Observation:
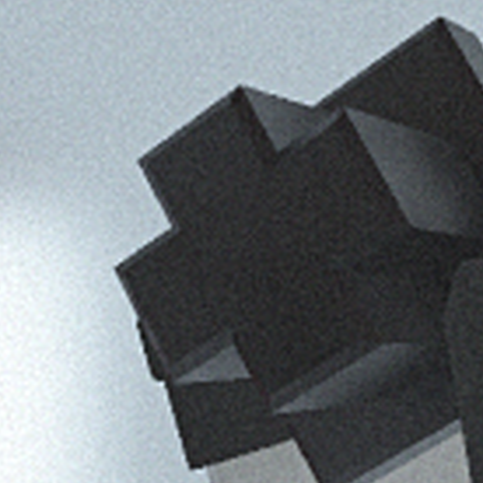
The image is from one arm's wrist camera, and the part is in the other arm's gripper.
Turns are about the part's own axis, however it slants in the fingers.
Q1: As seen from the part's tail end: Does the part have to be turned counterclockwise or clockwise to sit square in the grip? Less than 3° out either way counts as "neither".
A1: Counterclockwise
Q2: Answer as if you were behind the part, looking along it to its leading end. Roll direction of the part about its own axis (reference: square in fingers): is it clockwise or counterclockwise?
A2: Clockwise
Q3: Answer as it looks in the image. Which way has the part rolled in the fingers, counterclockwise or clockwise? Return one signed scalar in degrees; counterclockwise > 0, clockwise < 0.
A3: 13
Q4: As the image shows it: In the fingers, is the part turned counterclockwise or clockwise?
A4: Counterclockwise
